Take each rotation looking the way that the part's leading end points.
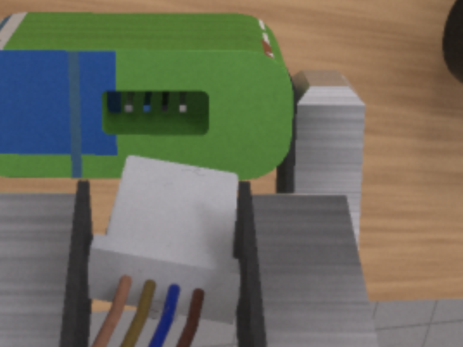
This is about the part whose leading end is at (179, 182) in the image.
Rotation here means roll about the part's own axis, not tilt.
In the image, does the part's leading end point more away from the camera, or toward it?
away
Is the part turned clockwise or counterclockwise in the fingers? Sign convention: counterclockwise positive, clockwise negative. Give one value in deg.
-8
